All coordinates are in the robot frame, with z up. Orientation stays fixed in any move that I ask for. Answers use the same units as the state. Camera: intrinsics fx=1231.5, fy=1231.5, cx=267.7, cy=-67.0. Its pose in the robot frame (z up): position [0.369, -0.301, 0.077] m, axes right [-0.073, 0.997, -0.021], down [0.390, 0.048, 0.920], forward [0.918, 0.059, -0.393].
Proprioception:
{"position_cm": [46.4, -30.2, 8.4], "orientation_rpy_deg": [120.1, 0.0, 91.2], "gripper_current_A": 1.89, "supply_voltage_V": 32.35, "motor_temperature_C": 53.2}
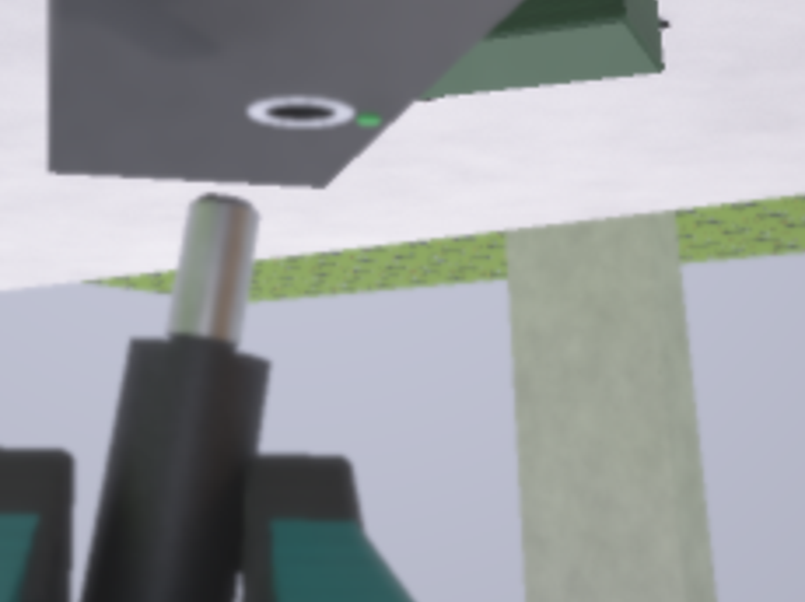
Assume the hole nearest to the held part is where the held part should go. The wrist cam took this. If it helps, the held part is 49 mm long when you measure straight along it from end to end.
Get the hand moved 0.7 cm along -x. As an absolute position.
[45.7, -30.2, 8.4]

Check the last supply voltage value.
32.35 V

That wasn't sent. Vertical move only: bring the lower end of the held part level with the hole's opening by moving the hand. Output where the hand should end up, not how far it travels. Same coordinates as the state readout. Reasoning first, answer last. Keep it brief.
Now at [46.4, -30.2, 8.4]
Move by [0.0, 0.0, -0.9]
x: 46.4 + 0.0 = 46.4
y: -30.2 + 0.0 = -30.2
z: 8.4 - 0.9 = 7.5
Answer: [46.4, -30.2, 7.5]
